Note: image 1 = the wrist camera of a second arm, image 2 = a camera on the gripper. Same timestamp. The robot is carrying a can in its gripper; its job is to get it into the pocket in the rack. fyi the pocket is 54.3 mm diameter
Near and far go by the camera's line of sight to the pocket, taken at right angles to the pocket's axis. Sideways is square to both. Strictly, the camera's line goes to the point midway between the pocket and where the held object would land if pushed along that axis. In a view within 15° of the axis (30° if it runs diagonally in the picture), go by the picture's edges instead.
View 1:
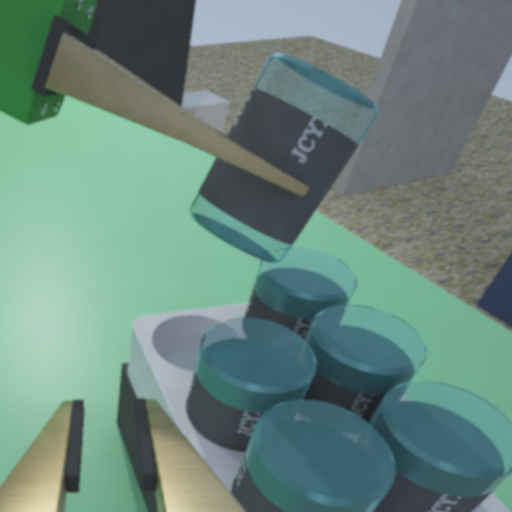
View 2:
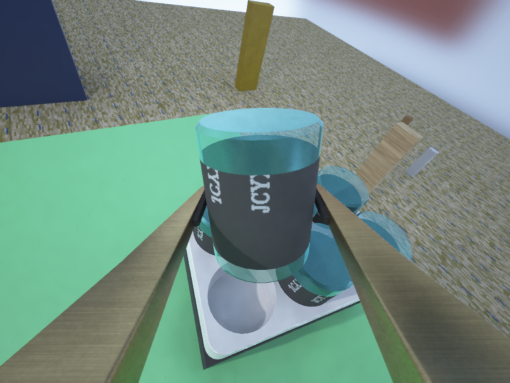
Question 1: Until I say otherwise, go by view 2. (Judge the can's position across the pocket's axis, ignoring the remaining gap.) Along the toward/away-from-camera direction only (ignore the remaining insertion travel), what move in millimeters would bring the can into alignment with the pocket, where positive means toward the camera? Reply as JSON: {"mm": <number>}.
{"mm": 5.5}

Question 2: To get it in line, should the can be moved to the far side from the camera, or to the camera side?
To the camera side, 5.5 mm.

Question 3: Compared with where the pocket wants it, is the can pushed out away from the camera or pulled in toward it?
Pushed out

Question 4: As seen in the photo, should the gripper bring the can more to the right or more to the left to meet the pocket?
It should bring it more to the right.

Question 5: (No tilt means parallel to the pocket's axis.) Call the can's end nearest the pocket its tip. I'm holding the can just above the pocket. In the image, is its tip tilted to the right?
Yes

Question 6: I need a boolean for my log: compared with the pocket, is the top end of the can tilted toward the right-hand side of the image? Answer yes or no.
no

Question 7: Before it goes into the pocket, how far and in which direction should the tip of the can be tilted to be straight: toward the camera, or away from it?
13° away from the camera

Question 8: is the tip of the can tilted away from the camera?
no

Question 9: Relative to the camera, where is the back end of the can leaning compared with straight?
Away from the camera
